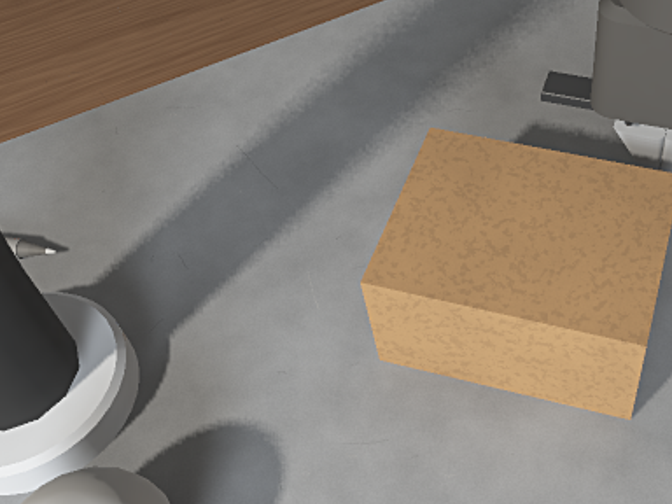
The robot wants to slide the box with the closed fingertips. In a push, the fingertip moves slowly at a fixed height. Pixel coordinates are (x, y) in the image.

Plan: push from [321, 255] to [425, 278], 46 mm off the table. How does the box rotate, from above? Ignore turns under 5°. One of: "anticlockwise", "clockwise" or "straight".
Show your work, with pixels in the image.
In the image, it goes mostly right.
The center of mass is at [527, 269]. Projected to the push's height, it's at [527, 249].
The push's line passes below the center of mass.
Pushing right, below the center of mass, turns it counterclockwise.
Answer: anticlockwise
